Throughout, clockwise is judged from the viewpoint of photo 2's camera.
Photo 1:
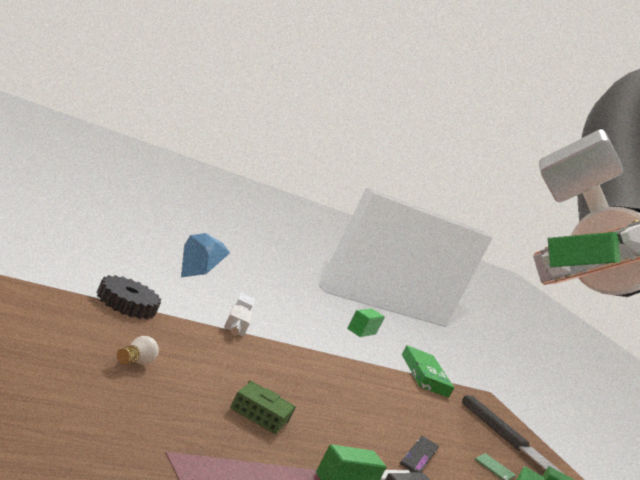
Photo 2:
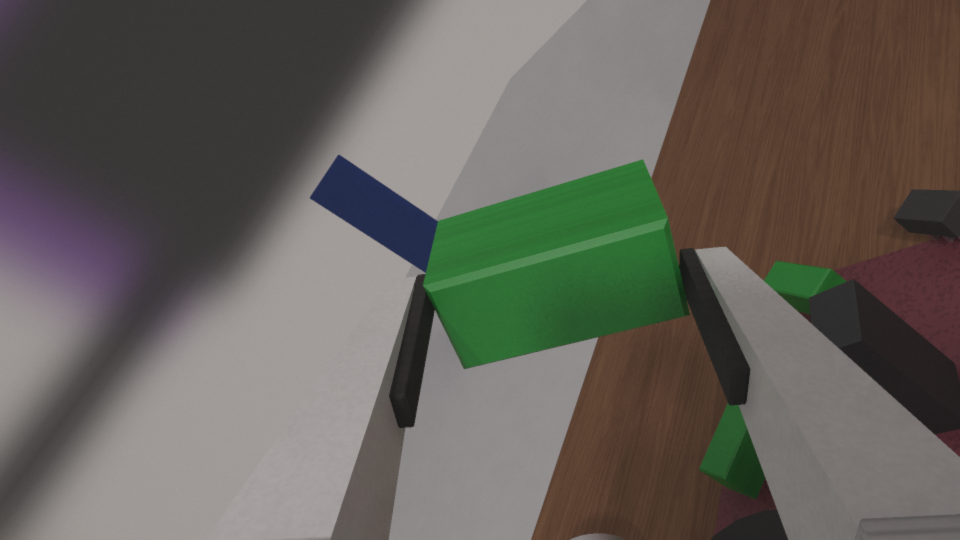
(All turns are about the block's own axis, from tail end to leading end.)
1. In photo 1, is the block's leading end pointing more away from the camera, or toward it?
toward

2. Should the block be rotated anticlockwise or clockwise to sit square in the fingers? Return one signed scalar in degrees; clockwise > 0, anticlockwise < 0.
+12

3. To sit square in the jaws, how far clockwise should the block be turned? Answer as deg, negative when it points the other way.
+12
